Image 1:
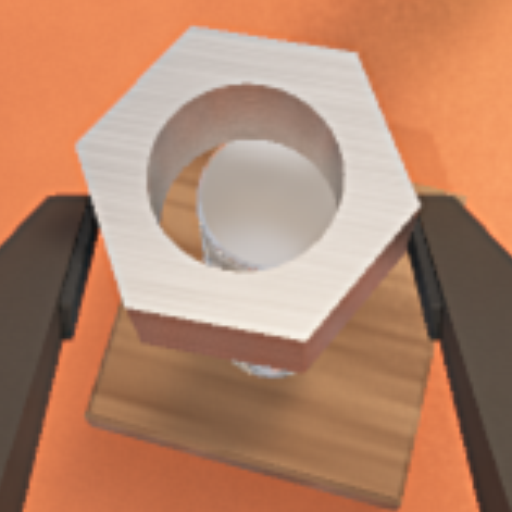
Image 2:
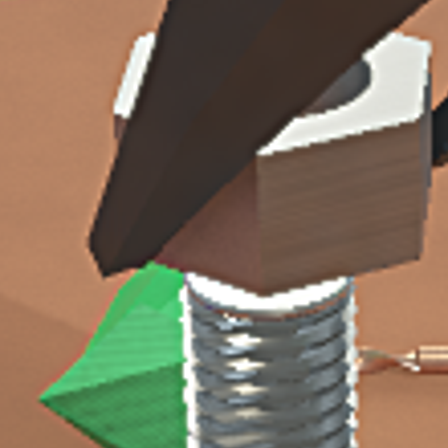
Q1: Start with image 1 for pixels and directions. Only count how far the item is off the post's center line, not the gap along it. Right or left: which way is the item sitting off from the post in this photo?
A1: left
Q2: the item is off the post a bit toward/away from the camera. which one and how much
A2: toward, 6.7 mm
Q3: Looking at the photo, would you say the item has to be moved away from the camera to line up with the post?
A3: Yes
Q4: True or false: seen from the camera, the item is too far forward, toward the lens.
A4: True
